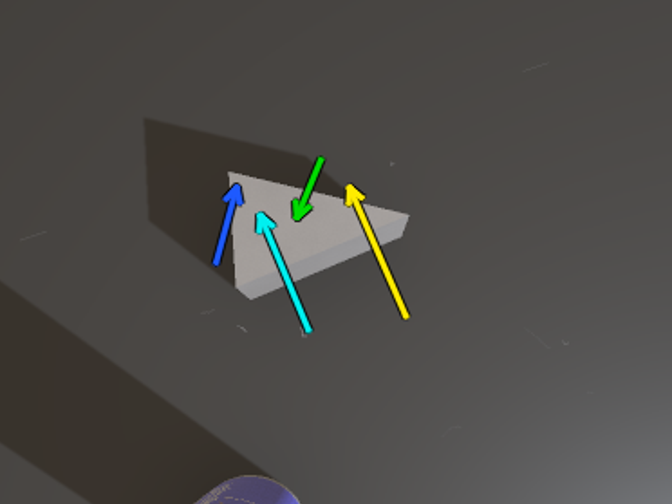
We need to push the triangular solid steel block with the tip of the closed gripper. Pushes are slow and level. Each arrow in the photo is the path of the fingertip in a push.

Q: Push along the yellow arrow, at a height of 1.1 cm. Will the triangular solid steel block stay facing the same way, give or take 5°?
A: No
